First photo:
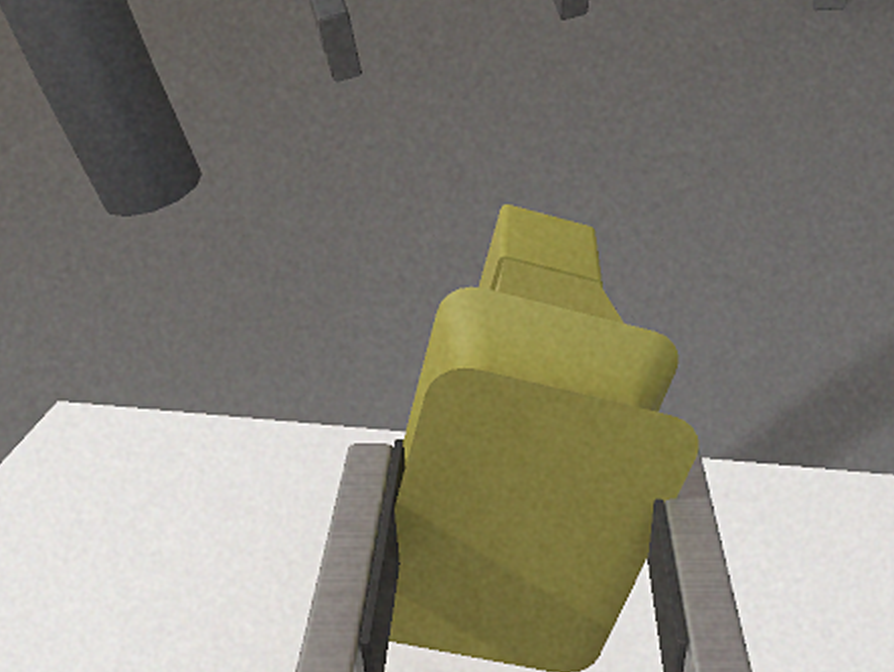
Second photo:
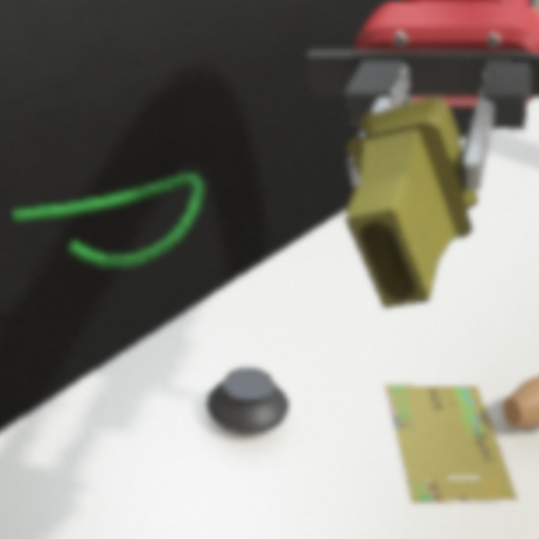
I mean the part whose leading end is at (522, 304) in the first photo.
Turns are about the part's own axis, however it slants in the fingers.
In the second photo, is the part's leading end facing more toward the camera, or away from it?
Toward

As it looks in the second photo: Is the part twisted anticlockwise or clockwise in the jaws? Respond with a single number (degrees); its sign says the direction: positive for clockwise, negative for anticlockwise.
-15.8

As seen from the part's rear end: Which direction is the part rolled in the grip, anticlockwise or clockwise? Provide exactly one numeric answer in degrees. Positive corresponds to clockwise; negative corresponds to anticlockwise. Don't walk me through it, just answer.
15.8
